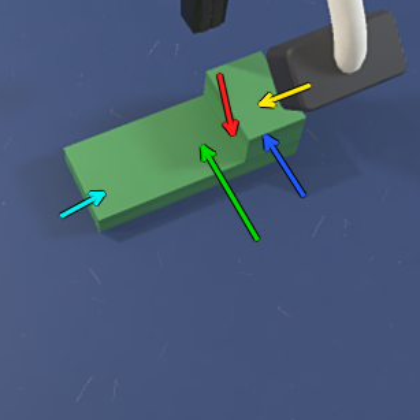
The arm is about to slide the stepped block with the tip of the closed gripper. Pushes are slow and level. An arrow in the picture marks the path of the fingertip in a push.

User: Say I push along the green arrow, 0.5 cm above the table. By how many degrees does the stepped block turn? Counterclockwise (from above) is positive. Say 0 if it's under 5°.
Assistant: 0
